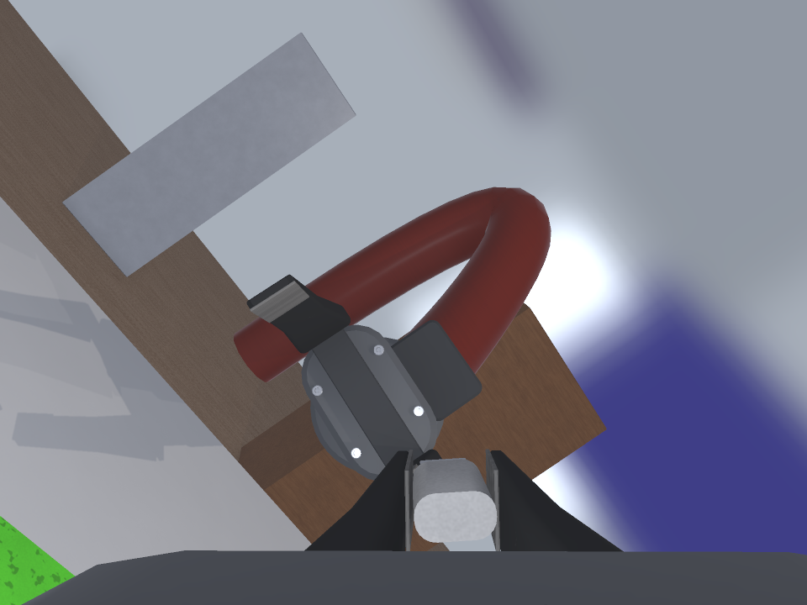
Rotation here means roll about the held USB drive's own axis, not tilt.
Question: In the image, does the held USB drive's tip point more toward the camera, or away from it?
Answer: Away

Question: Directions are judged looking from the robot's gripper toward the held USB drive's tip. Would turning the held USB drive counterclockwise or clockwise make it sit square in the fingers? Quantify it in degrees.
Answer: 3° clockwise
